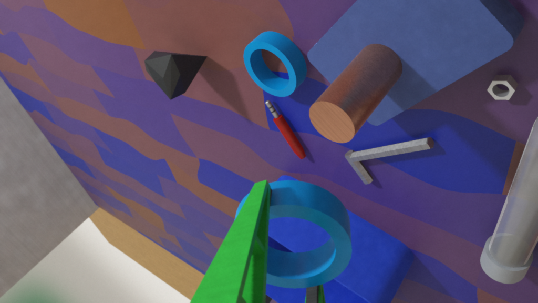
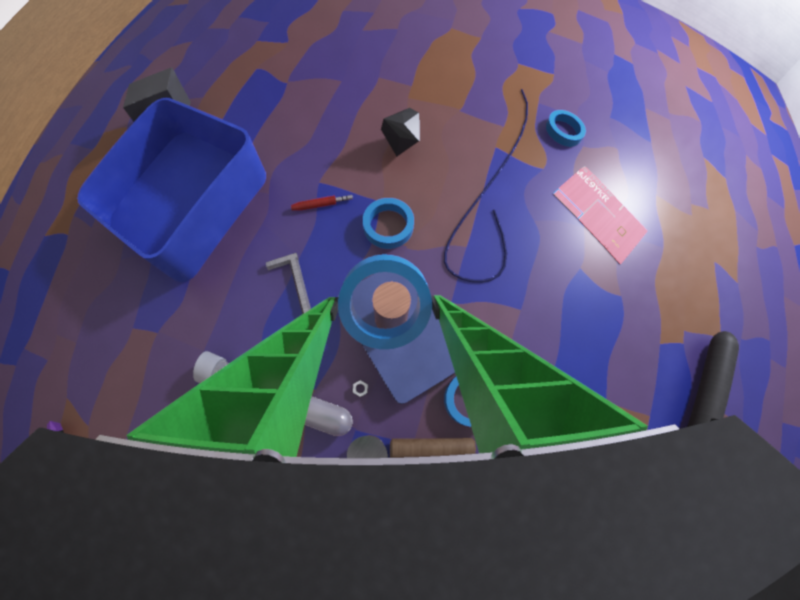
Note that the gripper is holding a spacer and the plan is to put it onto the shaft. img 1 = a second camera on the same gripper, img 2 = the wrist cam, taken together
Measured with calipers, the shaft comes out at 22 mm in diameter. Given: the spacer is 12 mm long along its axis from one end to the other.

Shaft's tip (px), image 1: (331, 122)
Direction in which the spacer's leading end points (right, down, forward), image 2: [-0.04, -0.29, 0.95]
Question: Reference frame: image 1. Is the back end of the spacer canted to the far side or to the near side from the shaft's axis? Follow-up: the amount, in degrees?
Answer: 26 degrees to the near side
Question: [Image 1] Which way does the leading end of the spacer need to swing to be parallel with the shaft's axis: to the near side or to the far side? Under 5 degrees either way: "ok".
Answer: Near side
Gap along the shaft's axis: 51 mm
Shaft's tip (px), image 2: (391, 299)
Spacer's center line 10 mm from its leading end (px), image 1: (290, 246)
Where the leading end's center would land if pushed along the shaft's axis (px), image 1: (363, 131)
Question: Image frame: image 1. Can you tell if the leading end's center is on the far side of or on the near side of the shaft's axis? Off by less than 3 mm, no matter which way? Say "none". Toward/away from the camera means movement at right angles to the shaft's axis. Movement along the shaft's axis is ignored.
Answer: Near side
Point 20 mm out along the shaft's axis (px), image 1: (305, 153)
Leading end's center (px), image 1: (292, 223)
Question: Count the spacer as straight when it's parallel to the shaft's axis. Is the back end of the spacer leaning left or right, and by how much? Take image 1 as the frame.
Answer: Right, 22°
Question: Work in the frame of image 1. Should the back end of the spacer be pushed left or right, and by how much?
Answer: Left, 22°
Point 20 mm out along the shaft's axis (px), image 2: (392, 288)
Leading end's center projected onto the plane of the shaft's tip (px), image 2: (385, 324)
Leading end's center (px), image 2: (384, 298)
